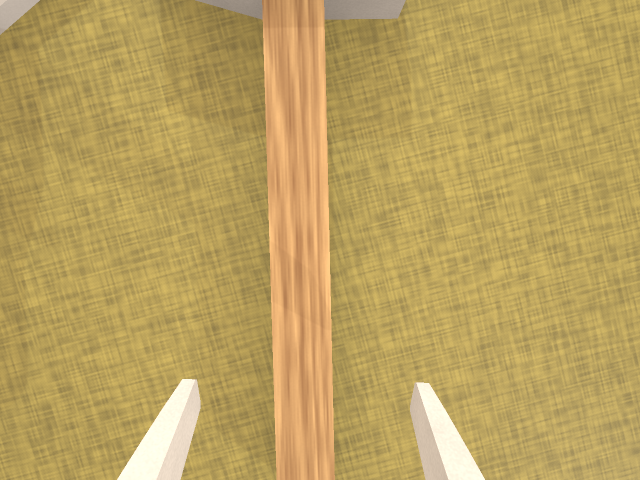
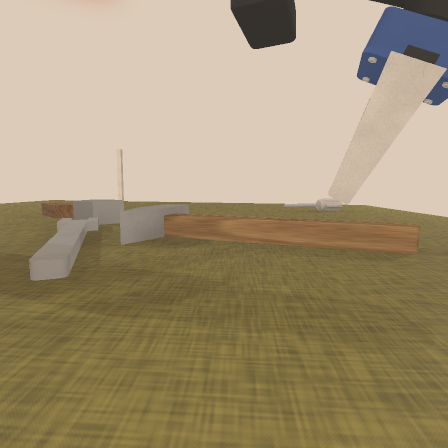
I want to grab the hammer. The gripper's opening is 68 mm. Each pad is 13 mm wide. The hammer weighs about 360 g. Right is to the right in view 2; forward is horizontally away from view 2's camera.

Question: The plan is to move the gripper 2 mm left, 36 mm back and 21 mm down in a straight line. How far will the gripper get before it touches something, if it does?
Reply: About 31 mm
